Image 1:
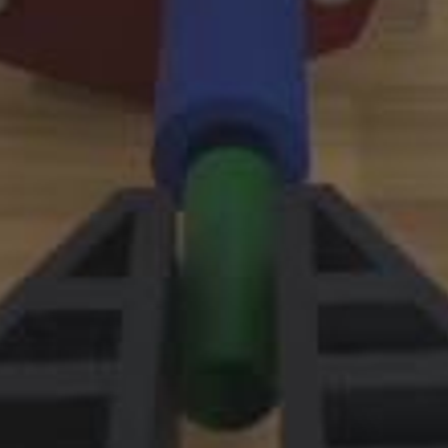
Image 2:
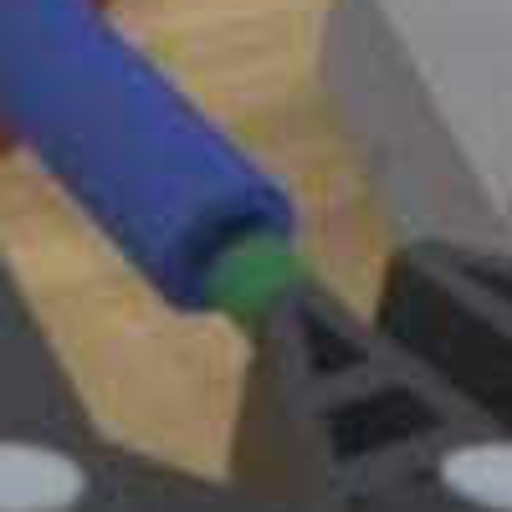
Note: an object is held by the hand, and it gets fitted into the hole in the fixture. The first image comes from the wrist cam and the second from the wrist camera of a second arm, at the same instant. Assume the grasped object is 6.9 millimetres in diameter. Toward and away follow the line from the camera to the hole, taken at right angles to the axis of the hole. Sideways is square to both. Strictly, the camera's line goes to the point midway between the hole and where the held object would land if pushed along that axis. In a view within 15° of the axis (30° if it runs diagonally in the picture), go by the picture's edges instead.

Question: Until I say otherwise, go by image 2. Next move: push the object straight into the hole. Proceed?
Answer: Yes. It's lined up and straight, so guide it straight in.
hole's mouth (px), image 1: (230, 161)
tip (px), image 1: (230, 184)
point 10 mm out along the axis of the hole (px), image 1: (228, 260)
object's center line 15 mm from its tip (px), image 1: (227, 346)
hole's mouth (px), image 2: (228, 252)
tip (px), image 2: (247, 271)
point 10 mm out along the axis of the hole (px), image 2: (306, 334)
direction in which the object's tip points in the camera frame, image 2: [-0.41, -0.60, 0.69]
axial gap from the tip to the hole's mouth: 2.5 mm
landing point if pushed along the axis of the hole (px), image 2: (228, 251)
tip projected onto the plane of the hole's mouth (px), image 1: (230, 161)
